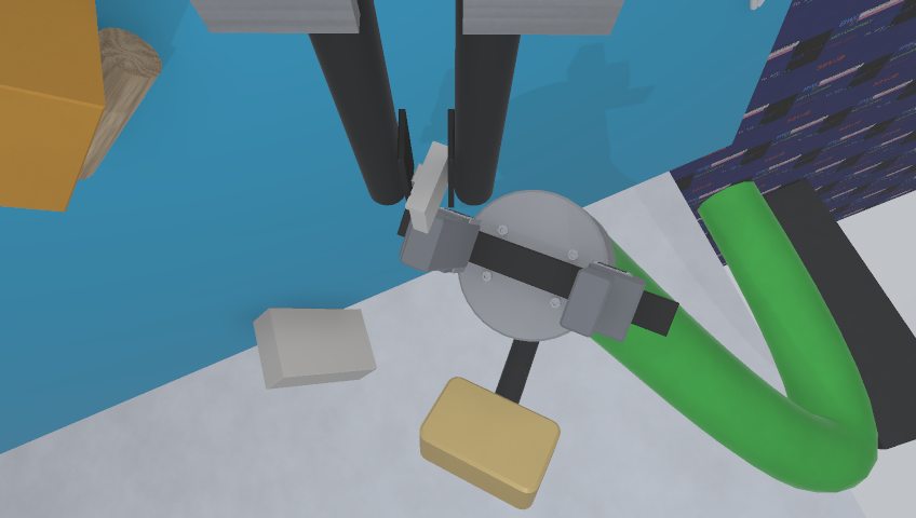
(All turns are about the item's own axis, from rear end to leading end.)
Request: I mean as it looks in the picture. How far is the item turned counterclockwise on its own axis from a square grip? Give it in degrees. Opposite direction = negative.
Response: -21

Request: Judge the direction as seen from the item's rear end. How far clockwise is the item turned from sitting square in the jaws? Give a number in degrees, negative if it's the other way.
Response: 21

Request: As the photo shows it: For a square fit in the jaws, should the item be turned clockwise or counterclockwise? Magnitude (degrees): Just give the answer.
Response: counterclockwise, 21 degrees
